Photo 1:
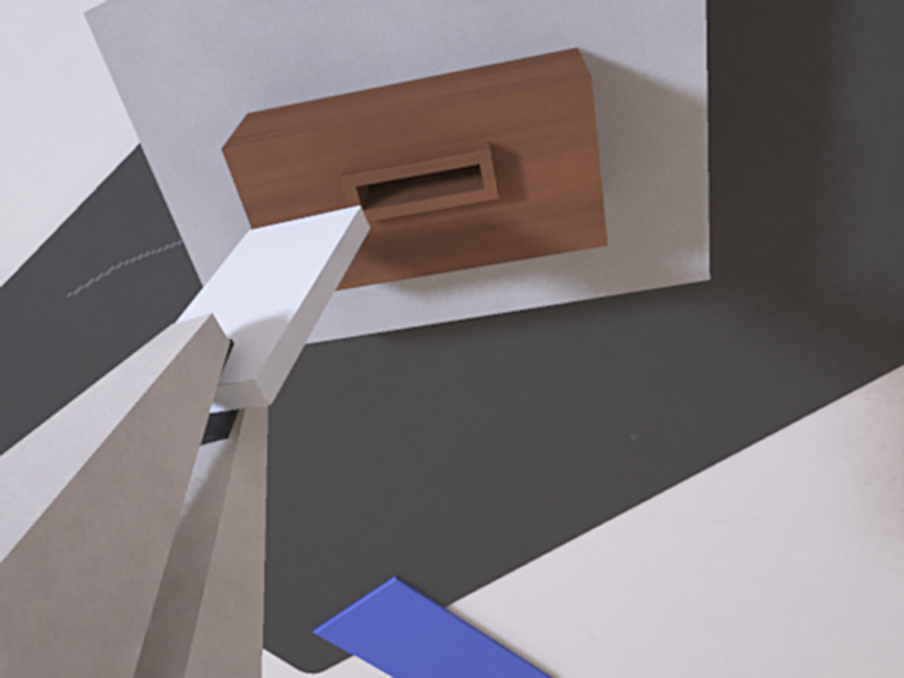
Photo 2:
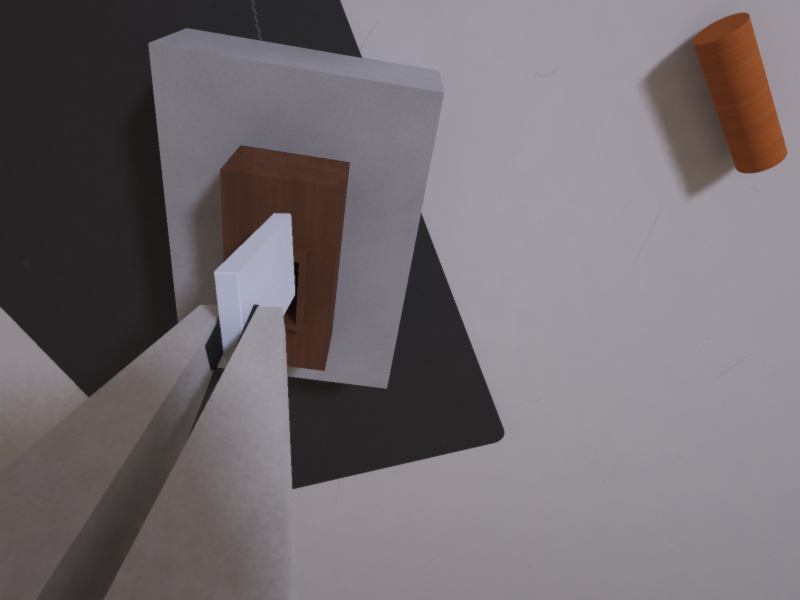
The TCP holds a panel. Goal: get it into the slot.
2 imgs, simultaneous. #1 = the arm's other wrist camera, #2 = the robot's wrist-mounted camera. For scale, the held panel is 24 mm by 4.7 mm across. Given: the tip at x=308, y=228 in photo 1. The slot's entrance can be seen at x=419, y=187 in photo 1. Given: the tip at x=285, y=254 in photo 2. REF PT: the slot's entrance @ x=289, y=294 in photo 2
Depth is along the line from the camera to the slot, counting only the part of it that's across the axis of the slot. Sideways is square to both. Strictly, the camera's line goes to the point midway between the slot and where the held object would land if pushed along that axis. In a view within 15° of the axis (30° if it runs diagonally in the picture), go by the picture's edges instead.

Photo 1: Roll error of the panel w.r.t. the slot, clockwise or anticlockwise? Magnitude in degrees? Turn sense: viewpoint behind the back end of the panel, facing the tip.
Anticlockwise, 7 degrees
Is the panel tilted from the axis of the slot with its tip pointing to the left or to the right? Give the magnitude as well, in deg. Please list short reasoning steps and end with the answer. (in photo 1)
Tip at x=308, y=228
30 mm back along its center line: x=243, y=324
If it were straight, that would be at x=275, y=315
The difference has a component of 30.5 px to the left
At about 6.56 px/mm, that's 30.5 / 6.56 = 4.6 mm
Its back end leans asin(4.6 / 30) = 9° that way, so its tip points to the right
Final answer: Right, 9 degrees
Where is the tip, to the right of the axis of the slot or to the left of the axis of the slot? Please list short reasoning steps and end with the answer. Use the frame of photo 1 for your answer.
Tip at x=308, y=228, slot at x=419, y=187
Gap along the axis ≈ 10.4 mm
Pushed straight in, it lands at x=317, y=205
Its miss has a component of 94.6 px to the left
Scale that way ≈ 5.14 px/mm
Offset = 94.6 / 5.14 = 18.4 mm
Final answer: Left
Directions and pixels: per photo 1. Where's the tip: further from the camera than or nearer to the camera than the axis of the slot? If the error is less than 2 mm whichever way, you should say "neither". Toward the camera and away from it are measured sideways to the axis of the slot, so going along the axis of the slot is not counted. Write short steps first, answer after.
Photo 1: tip at x=308, y=228, slot at x=419, y=187
Photo 2: tip at x=285, y=254, slot at x=289, y=294
Let g be the gap along the axis, d the offset away from photo 1's camera, and s the offset to the right in photo 1
s ≈ -18.4 mm
In photo 1 it looks 10.3 mm out along the axis: 0.4 g + 0.91 d + 0.14 s = 10.3
In photo 2 it looks -10.3 mm out along the axis: 0.59 g - 0.21 d + 0.78 s = -10.3
Solving: g = 10.3 mm, d = 9.6 mm
Final answer: Further
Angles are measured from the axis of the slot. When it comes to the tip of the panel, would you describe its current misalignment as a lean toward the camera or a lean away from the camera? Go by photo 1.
Toward
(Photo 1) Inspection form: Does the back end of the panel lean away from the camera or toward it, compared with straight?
The back end leans 7° away from the camera.
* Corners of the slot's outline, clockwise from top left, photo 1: x=355, y=186, x=479, y=163, x=484, y=189, x=362, y=211
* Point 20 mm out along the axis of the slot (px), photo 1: x=414, y=234
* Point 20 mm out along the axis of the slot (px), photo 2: x=275, y=332
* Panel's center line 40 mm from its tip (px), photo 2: x=243, y=312
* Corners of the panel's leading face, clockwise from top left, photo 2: x=274, y=213, x=291, y=213, x=295, y=293, x=279, y=293
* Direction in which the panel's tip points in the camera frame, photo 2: [0.02, -0.39, 0.92]
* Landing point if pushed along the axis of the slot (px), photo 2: x=292, y=237
